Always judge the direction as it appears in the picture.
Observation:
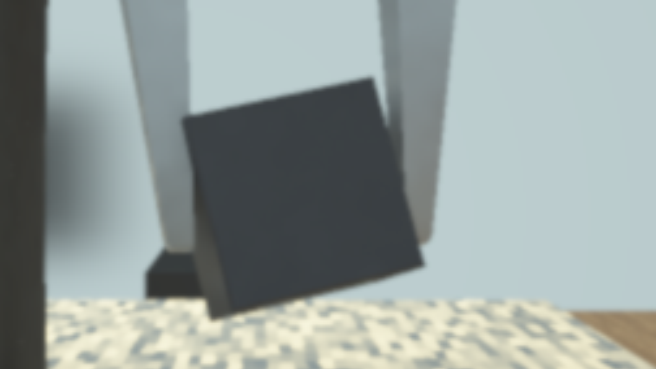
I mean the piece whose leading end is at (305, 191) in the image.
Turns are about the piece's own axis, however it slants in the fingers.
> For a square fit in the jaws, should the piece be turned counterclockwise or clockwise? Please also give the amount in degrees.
12° clockwise
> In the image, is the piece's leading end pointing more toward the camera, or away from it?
toward
